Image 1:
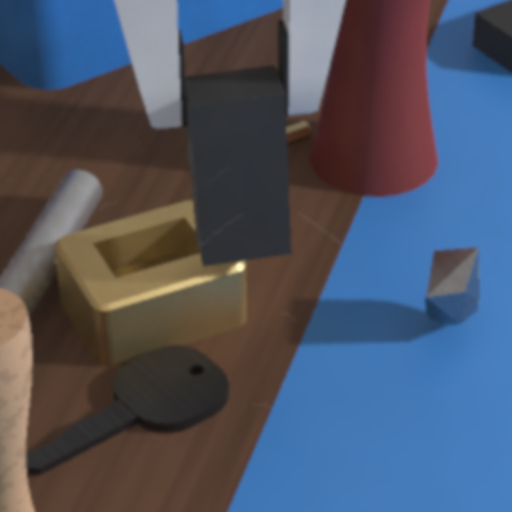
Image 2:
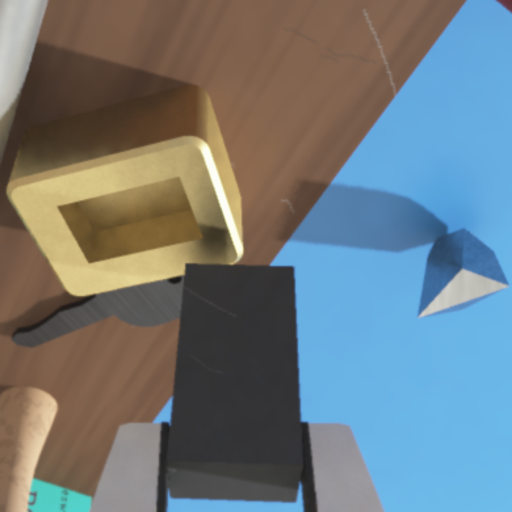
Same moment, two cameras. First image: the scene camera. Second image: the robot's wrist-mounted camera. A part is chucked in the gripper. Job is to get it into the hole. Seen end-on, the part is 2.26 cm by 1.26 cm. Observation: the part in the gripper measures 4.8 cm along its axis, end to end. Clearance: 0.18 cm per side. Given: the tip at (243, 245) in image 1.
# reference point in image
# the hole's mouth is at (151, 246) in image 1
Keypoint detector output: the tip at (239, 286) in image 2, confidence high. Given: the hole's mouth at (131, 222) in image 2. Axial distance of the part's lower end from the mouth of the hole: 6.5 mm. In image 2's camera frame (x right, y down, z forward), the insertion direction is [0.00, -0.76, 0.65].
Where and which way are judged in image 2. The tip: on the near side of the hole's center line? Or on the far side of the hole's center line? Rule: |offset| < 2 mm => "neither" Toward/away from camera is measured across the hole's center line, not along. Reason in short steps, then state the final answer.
Image 2: tip at (239, 286), hole at (131, 222)
Image 1: tip at (243, 245), hole at (151, 246)
Let g be the gap along the axis, d the offset away from image 2's camera, and s the offset to the right in image 2
s ≈ 23.2 mm
In image 2 it looks 10.2 mm out along the axis: 0.63 g + 0.77 d - 0.09 s = 10.2
In image 1 it looks -1.0 mm out along the axis: 0.79 g - 0.61 d + 0.01 s = -1.0
Solving: g = 6.6 mm, d = 10.6 mm
=> far side
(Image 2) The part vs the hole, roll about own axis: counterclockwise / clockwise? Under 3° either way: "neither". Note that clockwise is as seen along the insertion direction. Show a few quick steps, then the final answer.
Across its tip, its midline runs from (186, 284) to (292, 287)
Matched to the hole, that would run from (188, 295) to (291, 276)
So it's rolled about 16° clockwise
=> clockwise
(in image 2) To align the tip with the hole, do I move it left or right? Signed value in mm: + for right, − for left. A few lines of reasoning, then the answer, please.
Tip at (239, 286), hole at (131, 222)
Gap along the axis ≈ 6.5 mm
Pushed straight in, it lands at (238, 265)
Its miss has a component of 108.4 px right
Scale that way ≈ 4.68 px/mm
Offset = 108.4 / 4.68 = 23.2 mm
=> -23.2
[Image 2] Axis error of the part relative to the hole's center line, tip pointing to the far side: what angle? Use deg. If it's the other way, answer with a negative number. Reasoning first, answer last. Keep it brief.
Tip at (239, 286)
30 mm back along its center line: (236, 397)
If it were straight, that would be at (242, 396)
The difference has a component of 1.3 px to the far side
At about 3.27 px/mm, that's 1.3 / 3.27 = 0.4 mm
Its tail end leans asin(0.4 / 30) = 1° that way, so its tip points to the near side
=> -1
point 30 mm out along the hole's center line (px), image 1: (145, 151)
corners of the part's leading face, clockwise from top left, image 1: (195, 236), (282, 224), (291, 254), (202, 267)
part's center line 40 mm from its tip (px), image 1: (234, 114)
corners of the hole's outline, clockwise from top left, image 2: (56, 206), (179, 176), (203, 238), (88, 263)
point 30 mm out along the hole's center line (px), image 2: (119, 328)
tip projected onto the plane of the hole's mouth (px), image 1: (243, 265)
